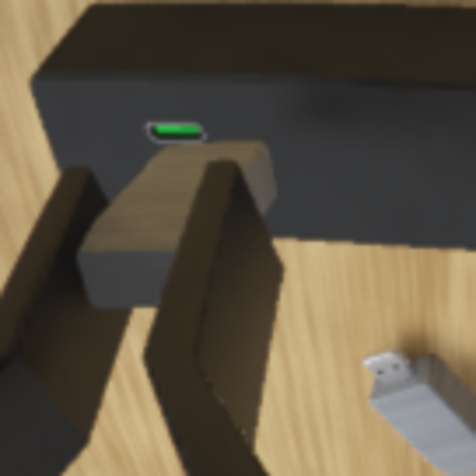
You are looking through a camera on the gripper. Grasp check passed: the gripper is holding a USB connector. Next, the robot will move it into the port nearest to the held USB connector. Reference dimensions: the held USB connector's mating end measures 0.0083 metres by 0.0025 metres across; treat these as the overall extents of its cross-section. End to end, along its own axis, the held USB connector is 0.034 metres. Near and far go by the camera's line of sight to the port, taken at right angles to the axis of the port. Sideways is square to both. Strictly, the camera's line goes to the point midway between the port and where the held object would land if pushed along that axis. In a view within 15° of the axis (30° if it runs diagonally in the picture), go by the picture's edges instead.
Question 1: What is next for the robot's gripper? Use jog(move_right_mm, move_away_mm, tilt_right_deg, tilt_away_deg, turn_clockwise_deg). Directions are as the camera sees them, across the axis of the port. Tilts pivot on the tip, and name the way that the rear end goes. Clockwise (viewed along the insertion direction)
jog(-8.9, 9.6, 7, 11, 4)
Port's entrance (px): [175, 132]
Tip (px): [241, 147]
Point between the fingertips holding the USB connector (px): [174, 221]

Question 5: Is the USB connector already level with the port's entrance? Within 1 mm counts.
No
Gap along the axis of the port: 6 mm
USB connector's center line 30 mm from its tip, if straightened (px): [157, 313]
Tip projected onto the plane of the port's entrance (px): [255, 120]
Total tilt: 14°
